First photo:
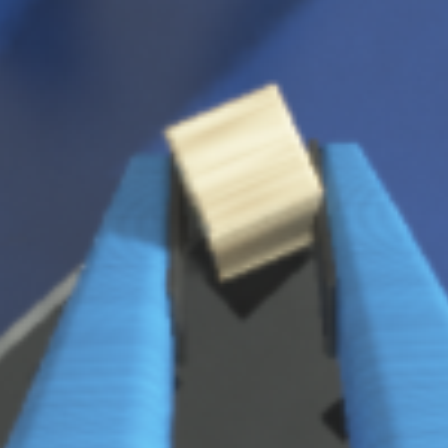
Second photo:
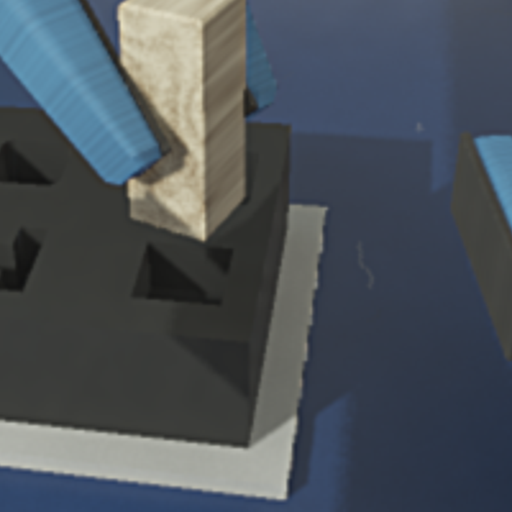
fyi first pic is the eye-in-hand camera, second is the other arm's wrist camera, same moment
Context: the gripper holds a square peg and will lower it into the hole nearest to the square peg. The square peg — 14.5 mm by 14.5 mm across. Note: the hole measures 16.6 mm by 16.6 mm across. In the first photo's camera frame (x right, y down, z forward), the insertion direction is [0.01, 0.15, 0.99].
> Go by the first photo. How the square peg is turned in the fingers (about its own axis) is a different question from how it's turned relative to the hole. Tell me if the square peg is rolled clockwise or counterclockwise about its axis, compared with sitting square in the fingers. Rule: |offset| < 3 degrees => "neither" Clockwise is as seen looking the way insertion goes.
Counterclockwise
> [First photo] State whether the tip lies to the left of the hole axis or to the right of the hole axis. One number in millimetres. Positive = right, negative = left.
0.3
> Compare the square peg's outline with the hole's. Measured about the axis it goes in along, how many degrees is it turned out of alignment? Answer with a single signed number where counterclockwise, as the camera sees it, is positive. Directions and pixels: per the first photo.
-20 degrees
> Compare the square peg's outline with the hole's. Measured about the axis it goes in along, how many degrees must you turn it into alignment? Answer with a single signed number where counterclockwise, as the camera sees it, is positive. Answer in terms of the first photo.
+20 degrees
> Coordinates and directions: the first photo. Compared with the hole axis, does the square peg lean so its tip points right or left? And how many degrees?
Right, 1 degree
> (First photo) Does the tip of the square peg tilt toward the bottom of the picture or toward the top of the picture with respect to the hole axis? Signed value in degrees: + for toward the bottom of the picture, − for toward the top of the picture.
-1
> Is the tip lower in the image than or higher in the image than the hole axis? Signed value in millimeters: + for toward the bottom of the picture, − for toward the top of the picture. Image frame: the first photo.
-2.5
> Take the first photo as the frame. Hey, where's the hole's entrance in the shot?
x=245, y=252
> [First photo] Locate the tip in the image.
x=247, y=218
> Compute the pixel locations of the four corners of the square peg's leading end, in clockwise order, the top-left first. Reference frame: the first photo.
x=191, y=196, x=270, y=163, x=304, y=241, x=224, y=275
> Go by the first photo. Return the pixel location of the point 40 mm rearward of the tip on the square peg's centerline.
x=242, y=161
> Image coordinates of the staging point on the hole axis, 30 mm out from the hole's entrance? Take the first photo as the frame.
x=246, y=217
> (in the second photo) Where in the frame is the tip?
x=188, y=210
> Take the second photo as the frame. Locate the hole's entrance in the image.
x=183, y=272
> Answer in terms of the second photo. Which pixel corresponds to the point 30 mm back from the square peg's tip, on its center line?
x=184, y=56
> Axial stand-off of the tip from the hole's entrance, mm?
16.0 mm
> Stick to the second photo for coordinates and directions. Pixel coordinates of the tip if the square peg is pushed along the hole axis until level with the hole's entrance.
x=190, y=279
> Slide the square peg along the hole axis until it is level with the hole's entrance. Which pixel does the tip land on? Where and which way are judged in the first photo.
x=247, y=237
